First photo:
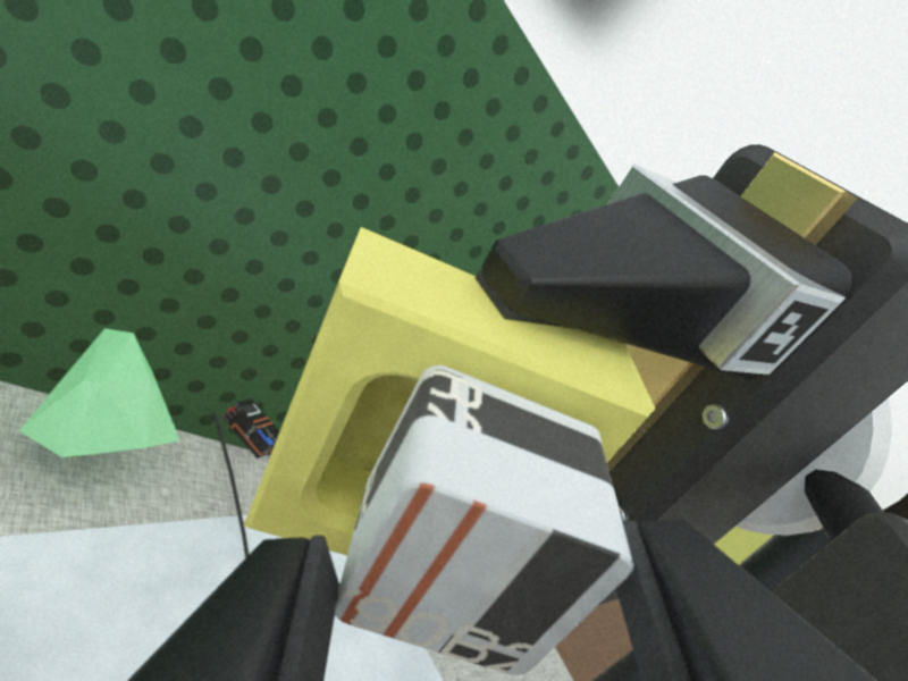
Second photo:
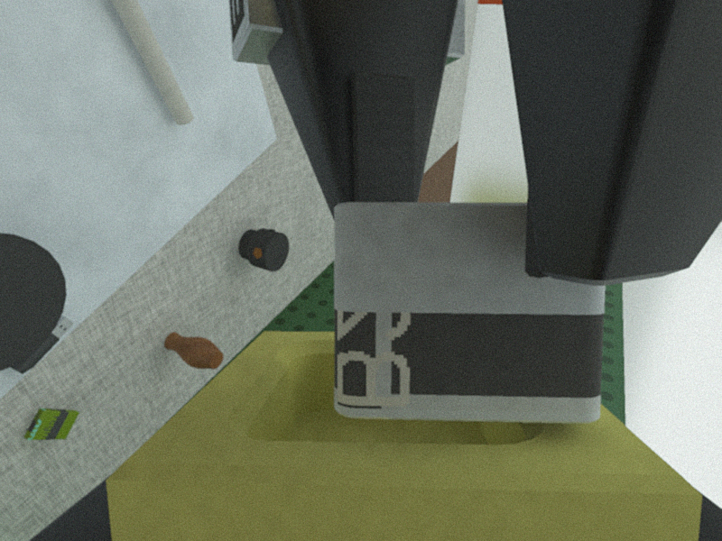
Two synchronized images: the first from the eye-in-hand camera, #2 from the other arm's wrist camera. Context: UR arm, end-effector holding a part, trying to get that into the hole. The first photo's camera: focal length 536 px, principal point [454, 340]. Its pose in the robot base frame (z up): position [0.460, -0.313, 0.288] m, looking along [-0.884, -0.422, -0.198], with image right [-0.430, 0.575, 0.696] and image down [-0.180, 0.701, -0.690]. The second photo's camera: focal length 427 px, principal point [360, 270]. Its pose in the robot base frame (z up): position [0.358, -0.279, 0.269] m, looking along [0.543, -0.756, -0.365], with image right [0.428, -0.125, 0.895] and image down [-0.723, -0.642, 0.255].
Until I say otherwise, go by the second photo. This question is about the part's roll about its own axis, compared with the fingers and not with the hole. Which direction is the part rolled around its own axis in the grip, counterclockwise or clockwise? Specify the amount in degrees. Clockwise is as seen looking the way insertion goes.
27° clockwise

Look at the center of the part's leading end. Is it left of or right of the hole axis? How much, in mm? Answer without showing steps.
8.6 mm right

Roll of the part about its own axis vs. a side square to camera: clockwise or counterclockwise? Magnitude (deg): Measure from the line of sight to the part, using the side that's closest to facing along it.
9° counterclockwise

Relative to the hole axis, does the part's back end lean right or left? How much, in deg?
1° right

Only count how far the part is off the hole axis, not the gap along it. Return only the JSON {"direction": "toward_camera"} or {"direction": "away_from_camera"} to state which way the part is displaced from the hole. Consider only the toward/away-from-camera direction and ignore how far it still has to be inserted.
{"direction": "toward_camera"}

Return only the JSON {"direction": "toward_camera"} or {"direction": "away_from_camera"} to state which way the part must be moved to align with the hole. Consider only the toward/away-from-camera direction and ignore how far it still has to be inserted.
{"direction": "away_from_camera"}

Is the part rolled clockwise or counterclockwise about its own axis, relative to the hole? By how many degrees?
1° counterclockwise

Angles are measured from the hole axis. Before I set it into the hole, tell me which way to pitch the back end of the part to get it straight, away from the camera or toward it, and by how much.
Toward the camera by 4°

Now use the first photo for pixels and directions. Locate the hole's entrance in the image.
[431, 481]

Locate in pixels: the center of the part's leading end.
[478, 461]

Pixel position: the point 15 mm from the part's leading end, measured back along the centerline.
[475, 544]

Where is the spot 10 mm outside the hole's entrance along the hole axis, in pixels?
[428, 535]

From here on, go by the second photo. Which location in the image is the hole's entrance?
[384, 376]

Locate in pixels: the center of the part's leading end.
[447, 378]

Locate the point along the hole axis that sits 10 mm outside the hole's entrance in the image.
[383, 307]

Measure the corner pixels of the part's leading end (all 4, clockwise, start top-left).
[350, 351], [519, 353], [610, 425], [331, 419]

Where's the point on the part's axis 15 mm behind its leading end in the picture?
[449, 265]

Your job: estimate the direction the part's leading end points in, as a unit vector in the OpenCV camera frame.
[0.00, 1.00, 0.06]

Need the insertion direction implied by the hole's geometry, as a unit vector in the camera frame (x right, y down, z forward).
[0.02, 0.99, 0.13]

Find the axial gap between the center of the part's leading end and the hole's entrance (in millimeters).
1.2

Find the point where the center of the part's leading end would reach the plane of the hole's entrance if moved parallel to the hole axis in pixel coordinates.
[447, 387]

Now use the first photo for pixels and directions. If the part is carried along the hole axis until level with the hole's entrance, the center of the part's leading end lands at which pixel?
[477, 455]
